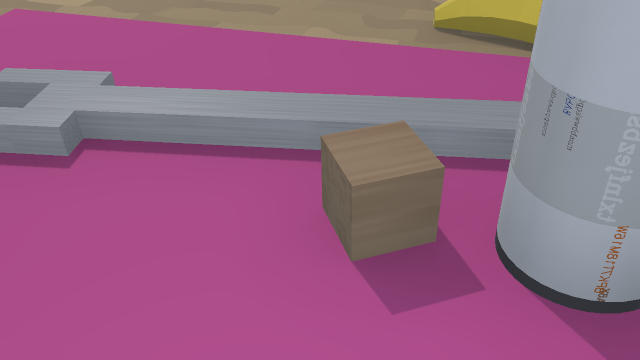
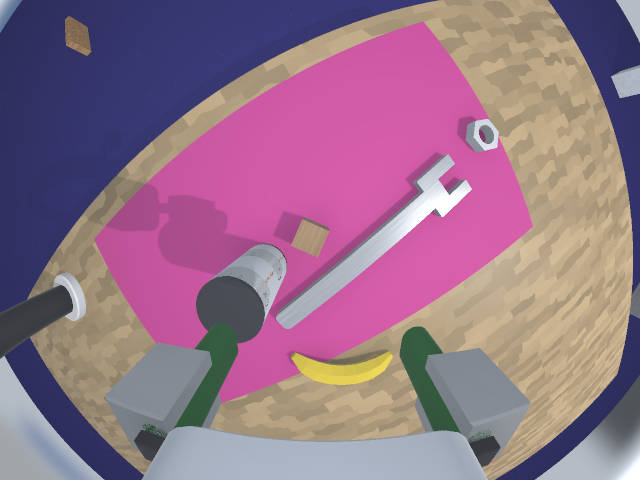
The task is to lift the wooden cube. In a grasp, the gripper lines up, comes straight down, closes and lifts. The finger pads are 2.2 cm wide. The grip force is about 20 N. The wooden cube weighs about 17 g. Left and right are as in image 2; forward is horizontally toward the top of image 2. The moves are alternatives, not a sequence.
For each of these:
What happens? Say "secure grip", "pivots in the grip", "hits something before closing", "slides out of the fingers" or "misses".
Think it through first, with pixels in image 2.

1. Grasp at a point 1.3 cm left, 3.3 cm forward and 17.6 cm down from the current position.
Open fingertips: (272, 229) and (344, 230)
Their height above the table: 1.5 cm
Way in: clear.
The fingers overlap it by 1.5 cm from their tips.
Width at the pads: 3.4 cm
Once gripped, the pads press on it about 10° from head-on.
Weight: about 17 g
Center of mass: (310, 236), 0.8 cm horizontally from the middle of where it's gripped
The pads can hold that.
Answer: secure grip

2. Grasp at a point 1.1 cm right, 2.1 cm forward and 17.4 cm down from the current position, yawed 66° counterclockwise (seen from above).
Open fingertips: (315, 271) and (345, 207)
Their height above the table: 1.8 cm
Way in: clear.
The fingers overlap it by 1.3 cm from their tips.
They meet a corner or a slope.
That's too steep for friction to hold.
Answer: slides out of the fingers

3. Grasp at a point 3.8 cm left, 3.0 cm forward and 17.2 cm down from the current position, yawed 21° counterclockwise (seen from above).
Open fingertips: (252, 244) and (319, 220)
Their height above the table: 2.0 cm
Way in: a finger hits the can at (212, 287).
Answer: hits something before closing
